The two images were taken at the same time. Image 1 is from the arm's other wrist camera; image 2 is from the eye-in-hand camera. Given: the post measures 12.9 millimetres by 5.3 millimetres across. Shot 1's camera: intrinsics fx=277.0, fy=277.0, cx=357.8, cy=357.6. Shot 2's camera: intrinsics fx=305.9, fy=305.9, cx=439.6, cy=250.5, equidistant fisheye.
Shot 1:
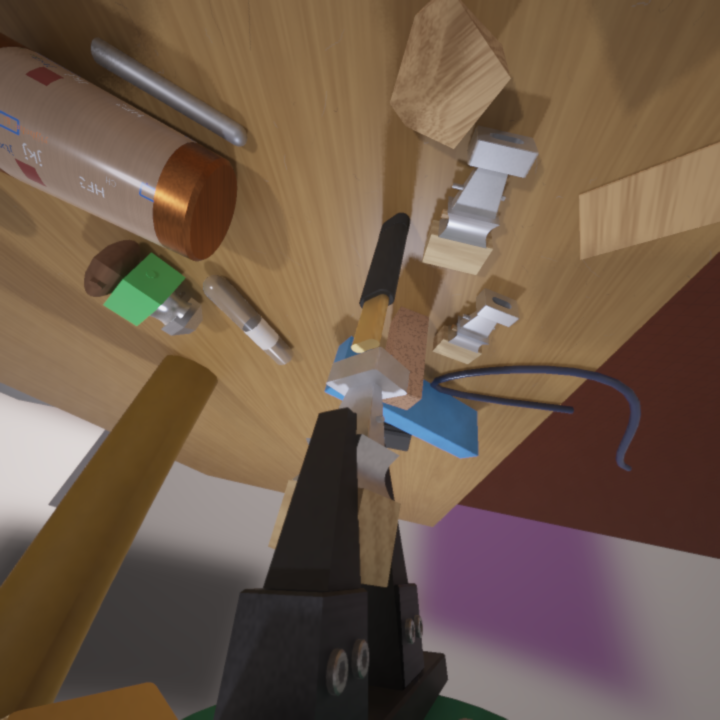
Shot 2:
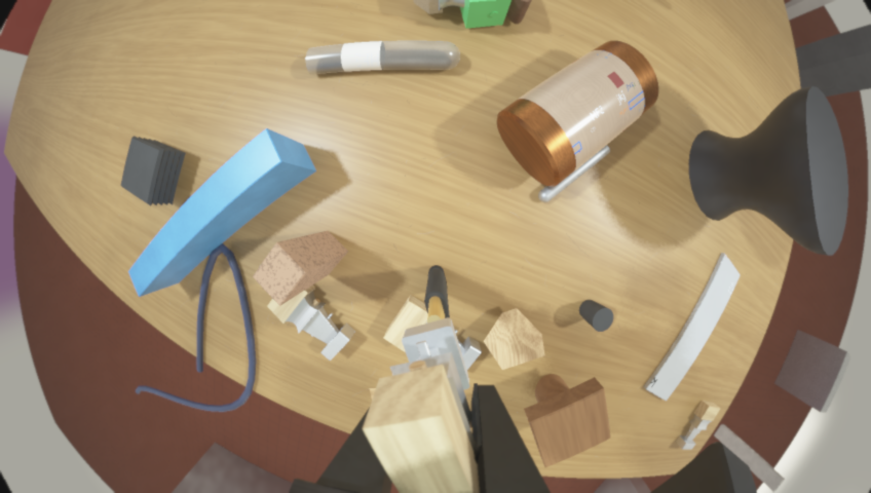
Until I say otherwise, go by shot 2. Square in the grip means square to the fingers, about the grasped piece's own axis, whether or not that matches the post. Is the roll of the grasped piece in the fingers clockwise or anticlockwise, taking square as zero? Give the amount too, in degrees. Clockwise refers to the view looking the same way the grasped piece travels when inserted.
19 degrees anticlockwise
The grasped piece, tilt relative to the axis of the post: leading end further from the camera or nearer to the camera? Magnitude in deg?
2 degrees further
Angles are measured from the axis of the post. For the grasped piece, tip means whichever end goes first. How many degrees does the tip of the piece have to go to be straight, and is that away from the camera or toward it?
2°, toward the camera
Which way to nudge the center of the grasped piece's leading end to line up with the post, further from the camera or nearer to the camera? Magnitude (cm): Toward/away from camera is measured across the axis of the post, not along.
0.45 cm nearer
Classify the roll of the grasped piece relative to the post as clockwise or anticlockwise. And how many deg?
3 degrees anticlockwise
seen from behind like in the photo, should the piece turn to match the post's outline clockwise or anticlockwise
clockwise
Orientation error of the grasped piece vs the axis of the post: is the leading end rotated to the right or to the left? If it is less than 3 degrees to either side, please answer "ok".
ok
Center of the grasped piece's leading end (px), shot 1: (370,367)
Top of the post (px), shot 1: (365,346)
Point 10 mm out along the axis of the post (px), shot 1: (359,367)
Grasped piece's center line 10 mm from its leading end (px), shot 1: (364,391)
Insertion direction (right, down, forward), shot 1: [0.21, -0.80, 0.56]
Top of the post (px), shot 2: (436,330)
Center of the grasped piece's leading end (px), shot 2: (437,353)
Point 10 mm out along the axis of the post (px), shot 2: (436,341)
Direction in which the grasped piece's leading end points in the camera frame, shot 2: [0.02, -0.11, 0.99]
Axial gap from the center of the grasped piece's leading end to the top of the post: 1.08 cm
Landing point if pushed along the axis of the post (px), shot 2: (437,341)
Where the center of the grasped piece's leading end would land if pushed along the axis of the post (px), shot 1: (375,344)
